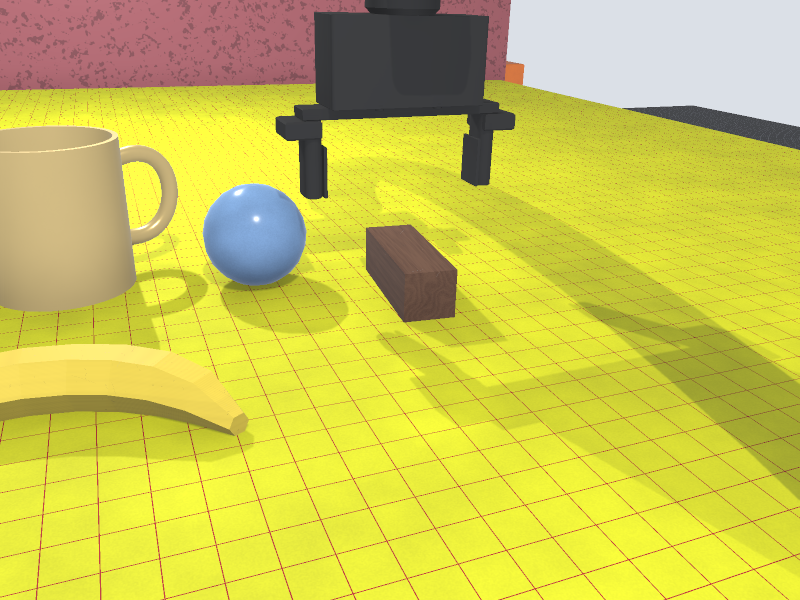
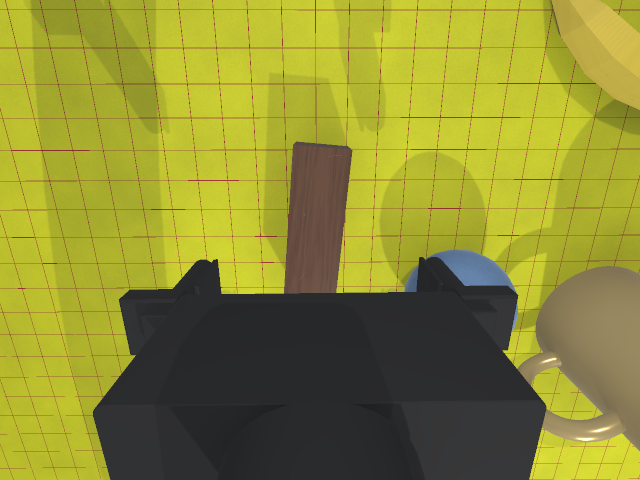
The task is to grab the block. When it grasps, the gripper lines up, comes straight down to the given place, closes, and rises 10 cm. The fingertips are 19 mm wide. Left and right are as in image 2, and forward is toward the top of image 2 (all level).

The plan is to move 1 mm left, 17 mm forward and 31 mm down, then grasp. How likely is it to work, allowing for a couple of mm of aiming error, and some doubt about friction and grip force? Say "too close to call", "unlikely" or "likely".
too close to call

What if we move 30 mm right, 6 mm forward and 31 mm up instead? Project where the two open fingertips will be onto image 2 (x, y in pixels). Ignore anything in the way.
[278, 298] and [521, 296]

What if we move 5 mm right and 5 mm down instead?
[233, 273] and [424, 271]
